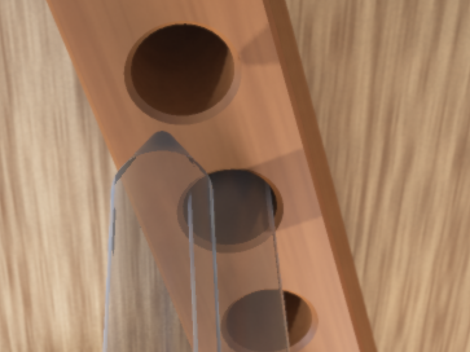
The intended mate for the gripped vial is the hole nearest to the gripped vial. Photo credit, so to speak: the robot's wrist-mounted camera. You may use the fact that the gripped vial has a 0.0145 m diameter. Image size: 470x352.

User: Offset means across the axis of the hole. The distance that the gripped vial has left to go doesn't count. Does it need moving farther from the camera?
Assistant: No.
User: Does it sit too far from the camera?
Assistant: Yes.
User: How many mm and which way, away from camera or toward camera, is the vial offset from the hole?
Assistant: 3.2 mm away from the camera.
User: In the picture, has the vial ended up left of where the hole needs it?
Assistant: Yes
